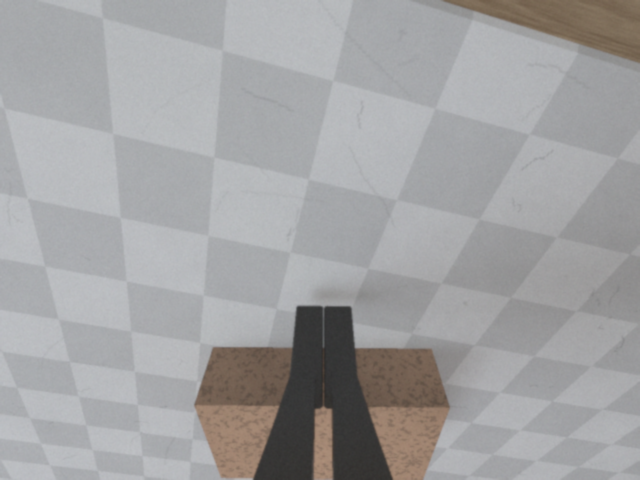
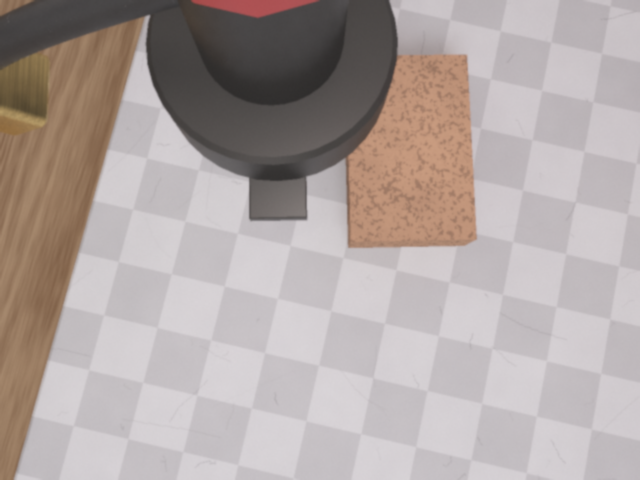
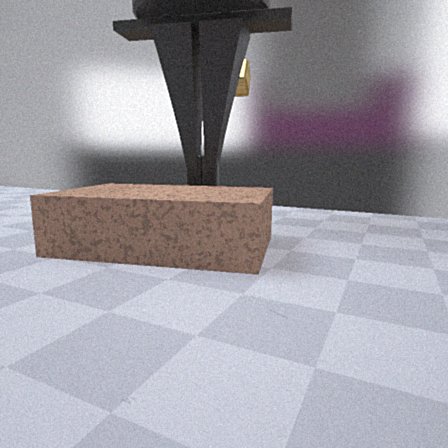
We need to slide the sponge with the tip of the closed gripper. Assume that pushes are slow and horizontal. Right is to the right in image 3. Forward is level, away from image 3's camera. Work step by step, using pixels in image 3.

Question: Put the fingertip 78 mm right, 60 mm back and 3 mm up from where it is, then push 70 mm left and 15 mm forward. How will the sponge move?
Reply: Center of mass: [167, 218]
Path: [348, 224] to [212, 218]
Looking along the push, its line passes 22 mm right of the center of mass.
Pushing on the right turns it counterclockwise.
Answer: It slides, and turns counterclockwise by about 15° (seen from above).
